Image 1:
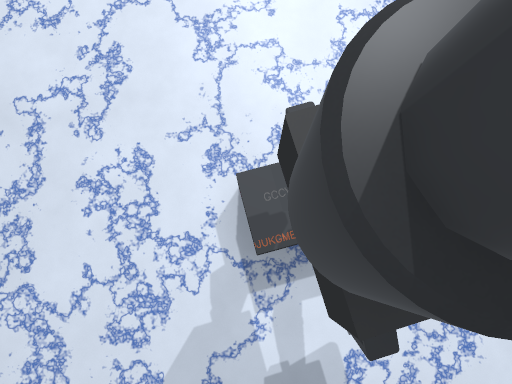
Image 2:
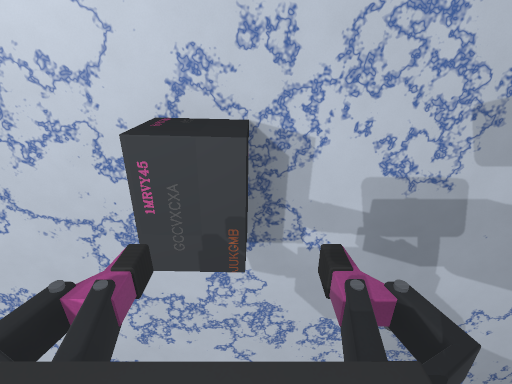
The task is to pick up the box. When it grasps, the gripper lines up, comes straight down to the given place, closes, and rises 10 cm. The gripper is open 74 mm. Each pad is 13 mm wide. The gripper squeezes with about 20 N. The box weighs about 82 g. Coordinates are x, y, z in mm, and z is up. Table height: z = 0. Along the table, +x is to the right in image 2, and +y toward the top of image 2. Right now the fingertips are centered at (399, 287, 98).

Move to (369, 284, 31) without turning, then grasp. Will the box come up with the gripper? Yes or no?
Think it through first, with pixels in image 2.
Open fingertips: (142, 197) and (252, 197)
Their height above the table: 31 mm
Way in: clear.
The fingers overlap it by 24 mm from their tips.
Width at the pads: 66 mm
Once gripped, the pads press on it head-on.
Weight: about 82 g
Center of mass: (198, 192), 3 mm horizontally from the middle of where it's gripped
The pads can hold that.
Answer: Yes

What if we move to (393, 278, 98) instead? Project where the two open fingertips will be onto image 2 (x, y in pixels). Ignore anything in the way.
(141, 275) and (303, 275)

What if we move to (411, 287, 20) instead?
(208, 188) and (312, 187)
